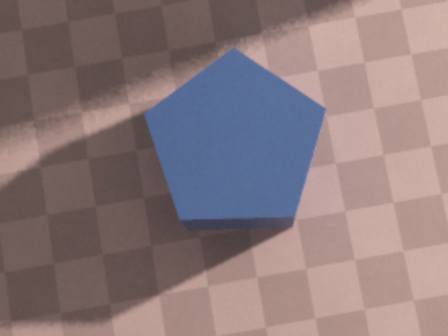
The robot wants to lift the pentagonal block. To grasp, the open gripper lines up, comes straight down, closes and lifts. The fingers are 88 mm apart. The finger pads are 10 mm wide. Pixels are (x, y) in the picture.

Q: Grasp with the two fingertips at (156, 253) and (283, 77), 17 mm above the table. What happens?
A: It's held firmly, and lifts cleanly.
